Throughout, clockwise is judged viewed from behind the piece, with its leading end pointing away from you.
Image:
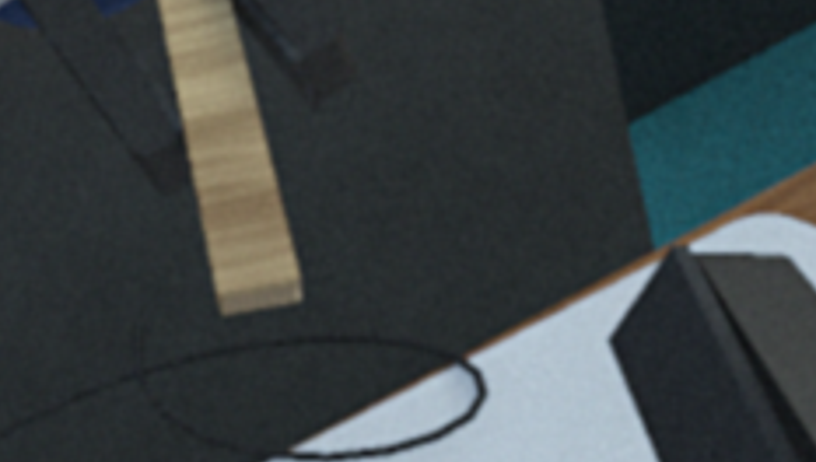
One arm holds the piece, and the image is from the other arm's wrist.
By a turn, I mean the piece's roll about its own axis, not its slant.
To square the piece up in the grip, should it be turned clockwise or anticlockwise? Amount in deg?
15° clockwise
